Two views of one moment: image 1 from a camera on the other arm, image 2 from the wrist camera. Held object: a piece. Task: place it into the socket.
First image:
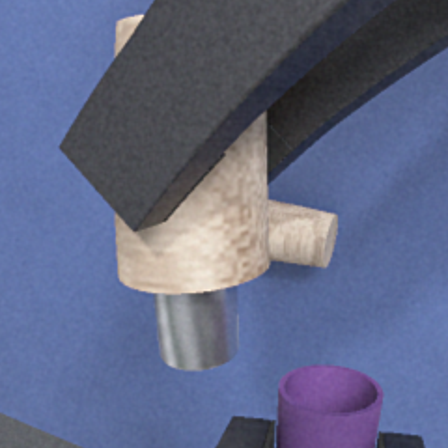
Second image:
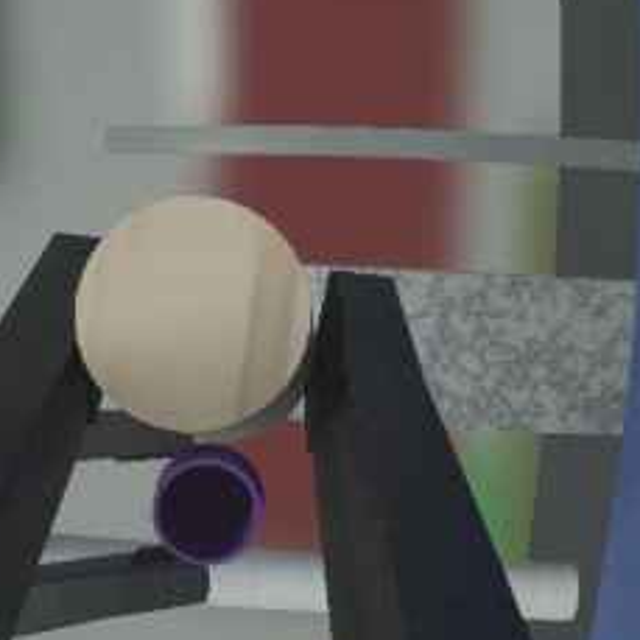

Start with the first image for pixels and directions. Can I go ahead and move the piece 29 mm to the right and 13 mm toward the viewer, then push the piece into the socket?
No. Swing the piece's rear end 3 degrees to the right and 3 degrees away from the viewer, pivoting on its tip. Then make that move, and push it straight in.
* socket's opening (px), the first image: (331, 388)
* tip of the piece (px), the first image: (199, 351)
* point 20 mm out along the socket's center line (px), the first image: (341, 300)
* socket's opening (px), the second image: (206, 512)
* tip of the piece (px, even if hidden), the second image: (232, 357)
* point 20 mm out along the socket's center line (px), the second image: (203, 528)
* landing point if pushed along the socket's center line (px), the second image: (232, 358)
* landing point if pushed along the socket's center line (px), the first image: (199, 357)
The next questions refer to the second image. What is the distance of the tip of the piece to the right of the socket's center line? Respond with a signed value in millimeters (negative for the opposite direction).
5
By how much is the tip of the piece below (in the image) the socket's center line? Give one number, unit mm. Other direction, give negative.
-32
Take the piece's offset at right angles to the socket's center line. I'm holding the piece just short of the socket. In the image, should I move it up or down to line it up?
down
